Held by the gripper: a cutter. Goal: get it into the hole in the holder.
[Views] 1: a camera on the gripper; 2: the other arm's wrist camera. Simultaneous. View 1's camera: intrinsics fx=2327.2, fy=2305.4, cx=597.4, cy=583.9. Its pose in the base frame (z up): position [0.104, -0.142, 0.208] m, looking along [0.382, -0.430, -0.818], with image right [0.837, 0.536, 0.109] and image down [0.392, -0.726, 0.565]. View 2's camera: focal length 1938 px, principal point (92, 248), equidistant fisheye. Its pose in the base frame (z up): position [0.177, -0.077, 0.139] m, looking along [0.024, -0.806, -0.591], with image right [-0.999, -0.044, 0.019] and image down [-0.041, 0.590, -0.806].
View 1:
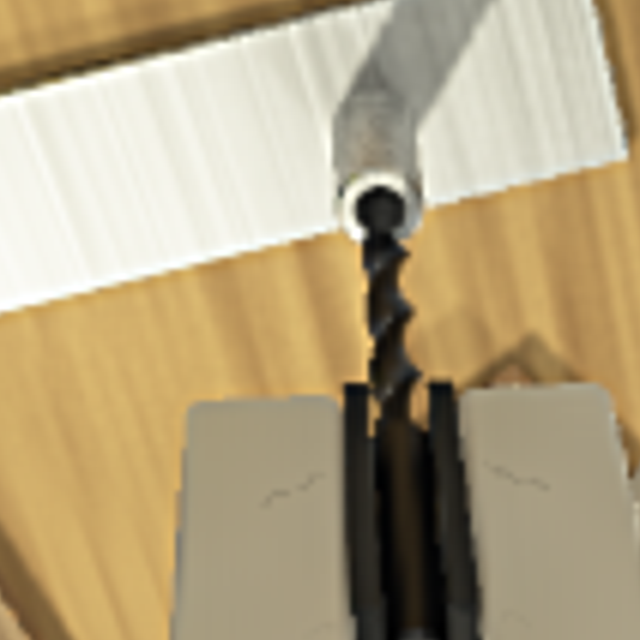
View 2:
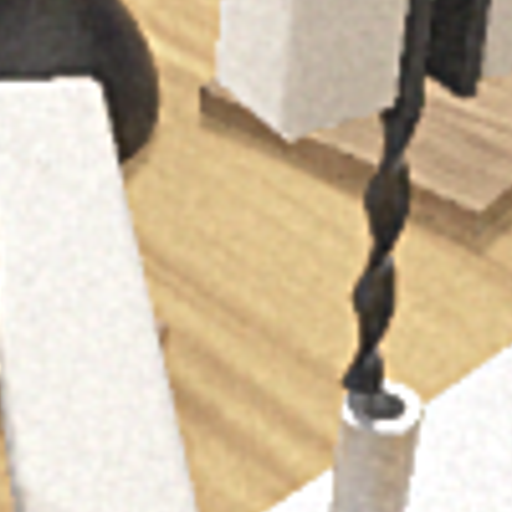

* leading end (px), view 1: (385, 243)
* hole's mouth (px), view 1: (380, 209)
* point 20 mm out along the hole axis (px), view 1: (388, 316)
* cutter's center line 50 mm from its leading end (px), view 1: (409, 554)
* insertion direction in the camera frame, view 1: [-0.11, -0.56, 0.82]
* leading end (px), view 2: (361, 386)
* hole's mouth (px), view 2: (383, 405)
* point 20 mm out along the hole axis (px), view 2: (408, 234)
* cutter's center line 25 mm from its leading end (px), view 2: (390, 168)
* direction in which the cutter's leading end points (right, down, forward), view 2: [-0.02, 0.81, 0.59]
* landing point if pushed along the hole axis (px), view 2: (361, 387)
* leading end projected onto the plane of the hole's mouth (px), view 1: (385, 242)
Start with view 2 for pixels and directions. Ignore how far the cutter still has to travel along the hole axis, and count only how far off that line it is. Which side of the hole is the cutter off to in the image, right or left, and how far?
Left, 2.3 mm
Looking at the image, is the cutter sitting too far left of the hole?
Yes
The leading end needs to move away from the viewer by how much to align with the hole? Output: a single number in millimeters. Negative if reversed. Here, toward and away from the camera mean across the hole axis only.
-2.2
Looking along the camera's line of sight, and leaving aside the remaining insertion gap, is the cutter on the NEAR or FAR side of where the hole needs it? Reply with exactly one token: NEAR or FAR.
FAR
